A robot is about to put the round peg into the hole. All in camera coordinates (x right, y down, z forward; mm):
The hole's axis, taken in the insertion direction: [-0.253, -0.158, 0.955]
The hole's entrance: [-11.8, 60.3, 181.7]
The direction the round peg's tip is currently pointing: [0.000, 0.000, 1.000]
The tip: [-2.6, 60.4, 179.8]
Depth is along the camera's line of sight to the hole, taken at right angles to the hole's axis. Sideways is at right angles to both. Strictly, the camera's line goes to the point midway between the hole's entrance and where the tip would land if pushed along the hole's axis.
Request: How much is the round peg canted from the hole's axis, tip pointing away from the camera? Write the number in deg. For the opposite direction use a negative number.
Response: 14

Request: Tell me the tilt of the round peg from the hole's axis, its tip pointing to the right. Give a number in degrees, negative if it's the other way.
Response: 10

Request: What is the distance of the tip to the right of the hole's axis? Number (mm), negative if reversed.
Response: 8
